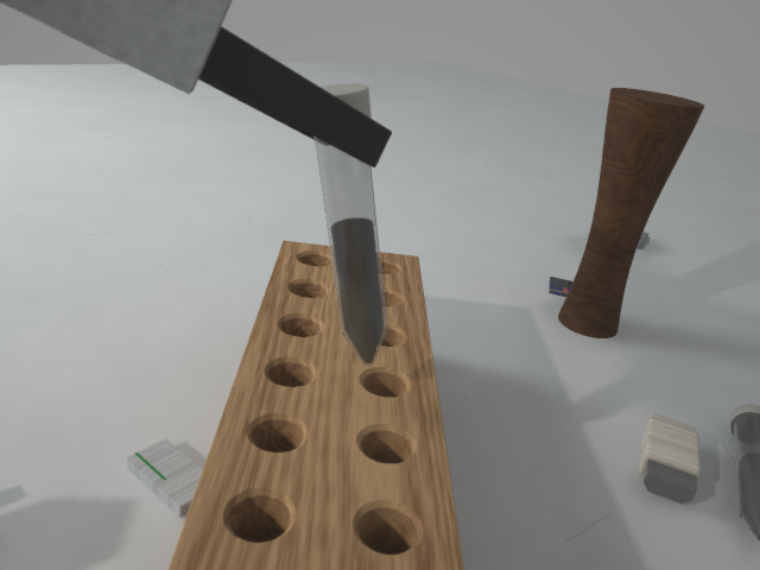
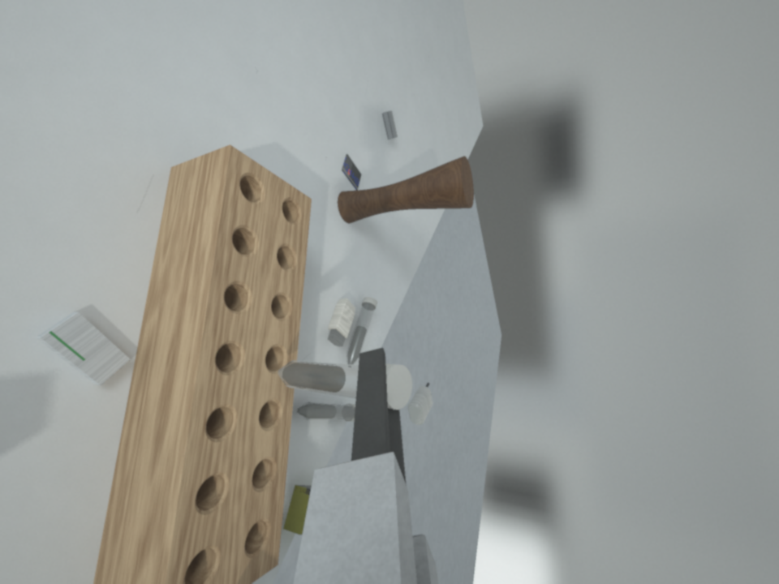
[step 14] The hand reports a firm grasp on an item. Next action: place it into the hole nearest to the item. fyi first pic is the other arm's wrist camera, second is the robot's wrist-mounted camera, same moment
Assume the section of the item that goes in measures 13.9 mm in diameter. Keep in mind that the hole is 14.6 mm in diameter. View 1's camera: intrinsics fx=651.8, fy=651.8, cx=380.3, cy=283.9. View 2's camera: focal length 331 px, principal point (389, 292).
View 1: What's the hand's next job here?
Swing the item's tail end 13 deg right, pivoting on its leading end. Move the item 6.1 mm right and 7.5 mm away from the camera. Then slide it straight in.
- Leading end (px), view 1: (368, 363)
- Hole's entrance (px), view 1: (385, 381)
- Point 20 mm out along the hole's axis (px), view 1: (393, 328)
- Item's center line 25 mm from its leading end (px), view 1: (359, 290)
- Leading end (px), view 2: (280, 372)
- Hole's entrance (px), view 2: (276, 358)
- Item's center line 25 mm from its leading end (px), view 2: (308, 375)
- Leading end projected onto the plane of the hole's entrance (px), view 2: (266, 371)
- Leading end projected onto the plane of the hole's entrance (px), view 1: (364, 391)
